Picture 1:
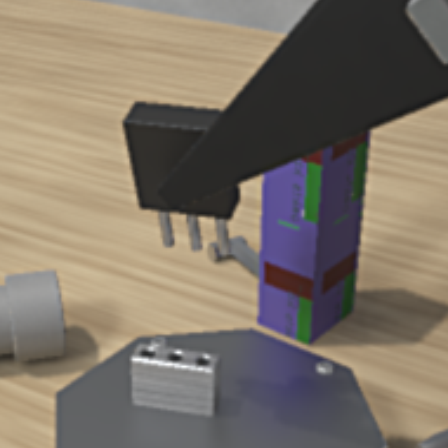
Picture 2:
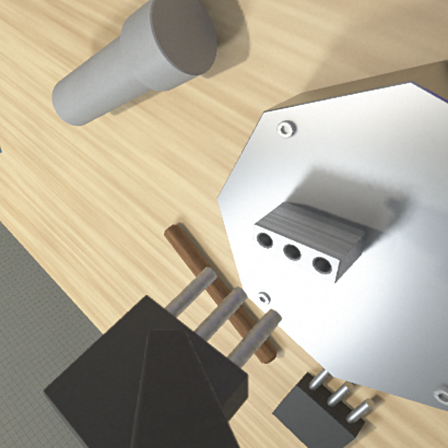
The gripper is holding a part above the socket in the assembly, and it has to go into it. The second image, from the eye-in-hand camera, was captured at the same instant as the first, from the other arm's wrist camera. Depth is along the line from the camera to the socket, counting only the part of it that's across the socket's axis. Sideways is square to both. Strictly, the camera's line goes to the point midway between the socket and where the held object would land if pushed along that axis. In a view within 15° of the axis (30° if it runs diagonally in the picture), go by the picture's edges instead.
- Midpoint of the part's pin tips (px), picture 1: (196, 247)
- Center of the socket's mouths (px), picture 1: (175, 356)
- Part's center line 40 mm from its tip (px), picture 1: (178, 123)
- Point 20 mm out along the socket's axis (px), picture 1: (174, 295)
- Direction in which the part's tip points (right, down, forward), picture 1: [0.08, 0.72, 0.69]
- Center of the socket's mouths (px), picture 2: (292, 252)
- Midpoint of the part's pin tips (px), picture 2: (241, 292)
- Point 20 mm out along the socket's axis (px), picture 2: (250, 290)
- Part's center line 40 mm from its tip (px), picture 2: (100, 442)
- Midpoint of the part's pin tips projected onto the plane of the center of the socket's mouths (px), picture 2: (311, 231)
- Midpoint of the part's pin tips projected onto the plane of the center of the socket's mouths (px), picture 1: (197, 341)
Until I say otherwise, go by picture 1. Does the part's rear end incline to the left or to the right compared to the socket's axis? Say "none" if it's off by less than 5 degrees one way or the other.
Left
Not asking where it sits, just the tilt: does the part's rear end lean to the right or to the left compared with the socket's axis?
Left
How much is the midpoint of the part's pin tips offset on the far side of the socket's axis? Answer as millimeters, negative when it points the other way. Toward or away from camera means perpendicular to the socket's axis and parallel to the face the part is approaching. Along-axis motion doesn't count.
7.3
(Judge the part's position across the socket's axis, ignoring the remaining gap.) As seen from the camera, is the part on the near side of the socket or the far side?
far
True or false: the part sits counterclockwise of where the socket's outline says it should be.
False.
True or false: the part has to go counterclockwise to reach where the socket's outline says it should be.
True.
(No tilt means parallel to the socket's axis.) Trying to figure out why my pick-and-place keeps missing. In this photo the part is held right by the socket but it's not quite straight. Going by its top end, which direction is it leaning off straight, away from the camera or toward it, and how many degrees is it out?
Toward the camera, 13°
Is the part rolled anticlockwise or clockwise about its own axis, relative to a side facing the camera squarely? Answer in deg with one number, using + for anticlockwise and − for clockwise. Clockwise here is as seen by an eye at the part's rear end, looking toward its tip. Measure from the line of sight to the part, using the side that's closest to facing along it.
-24
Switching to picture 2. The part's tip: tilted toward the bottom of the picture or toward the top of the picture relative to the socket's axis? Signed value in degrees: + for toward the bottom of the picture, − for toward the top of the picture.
-4
